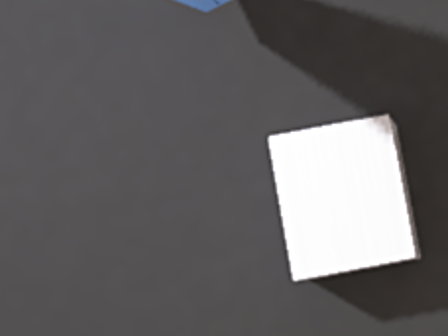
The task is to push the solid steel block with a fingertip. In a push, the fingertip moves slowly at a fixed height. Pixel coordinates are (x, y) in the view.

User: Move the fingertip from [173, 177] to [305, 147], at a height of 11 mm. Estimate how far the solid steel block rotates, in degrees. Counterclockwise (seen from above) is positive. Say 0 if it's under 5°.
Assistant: -23
